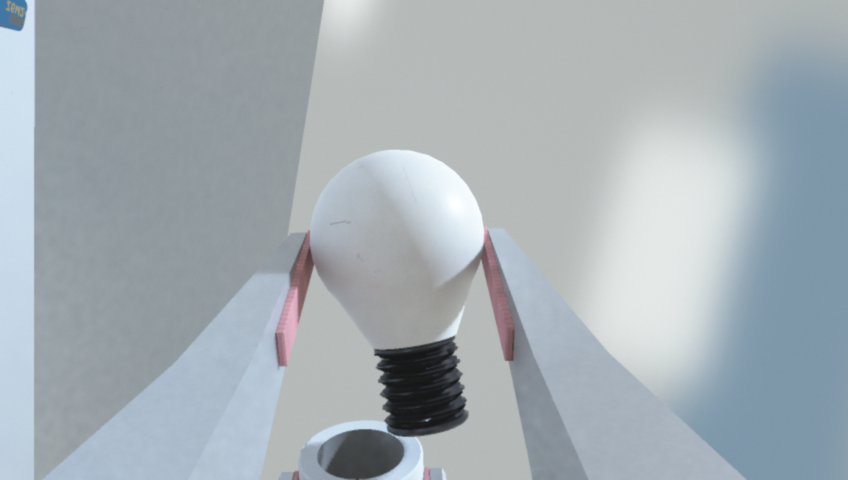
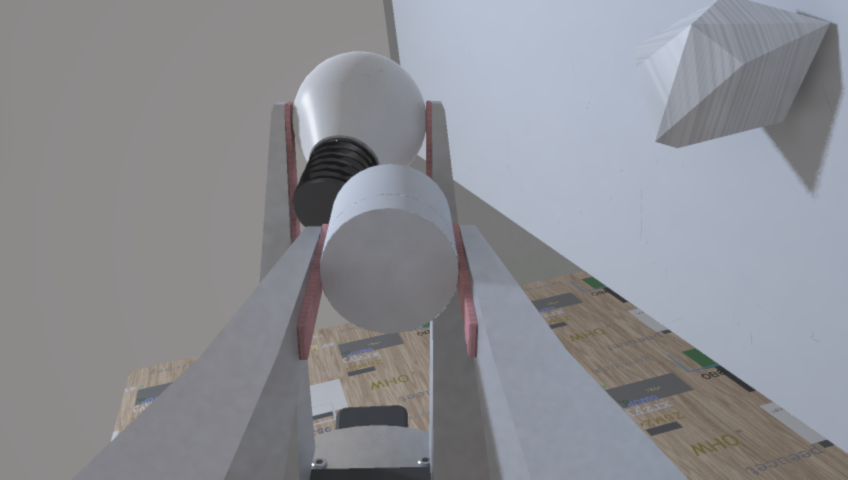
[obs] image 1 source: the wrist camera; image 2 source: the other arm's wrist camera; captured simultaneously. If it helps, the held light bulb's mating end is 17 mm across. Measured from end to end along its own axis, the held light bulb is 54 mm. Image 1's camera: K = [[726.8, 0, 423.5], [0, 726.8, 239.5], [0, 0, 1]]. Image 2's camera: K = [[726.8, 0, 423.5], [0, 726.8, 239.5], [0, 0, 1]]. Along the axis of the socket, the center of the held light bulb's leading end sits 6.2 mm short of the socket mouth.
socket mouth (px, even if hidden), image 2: [391, 220]
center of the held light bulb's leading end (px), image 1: [428, 424]
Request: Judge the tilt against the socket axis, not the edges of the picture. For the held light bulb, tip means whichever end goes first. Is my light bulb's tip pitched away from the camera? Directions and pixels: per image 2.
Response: Yes.
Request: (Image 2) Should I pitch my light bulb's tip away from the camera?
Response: No.
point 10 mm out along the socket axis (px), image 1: [358, 408]
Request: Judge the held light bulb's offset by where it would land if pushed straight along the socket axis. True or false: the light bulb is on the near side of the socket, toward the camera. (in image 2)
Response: False
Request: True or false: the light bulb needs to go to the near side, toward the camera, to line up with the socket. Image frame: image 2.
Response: True
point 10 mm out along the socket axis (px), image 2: [391, 203]
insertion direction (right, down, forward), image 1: [0.01, 0.95, 0.30]
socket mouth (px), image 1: [360, 452]
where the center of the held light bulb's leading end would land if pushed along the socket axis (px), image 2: [326, 221]
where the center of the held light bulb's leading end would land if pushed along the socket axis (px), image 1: [428, 451]
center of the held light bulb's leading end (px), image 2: [329, 210]
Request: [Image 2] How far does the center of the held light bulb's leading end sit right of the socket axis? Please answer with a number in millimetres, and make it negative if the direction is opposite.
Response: -13
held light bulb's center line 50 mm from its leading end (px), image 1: [386, 174]
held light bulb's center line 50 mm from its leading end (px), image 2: [368, 95]
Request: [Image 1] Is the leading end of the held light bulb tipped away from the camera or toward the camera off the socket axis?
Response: toward
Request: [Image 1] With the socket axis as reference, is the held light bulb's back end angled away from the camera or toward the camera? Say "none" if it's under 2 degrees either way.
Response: away
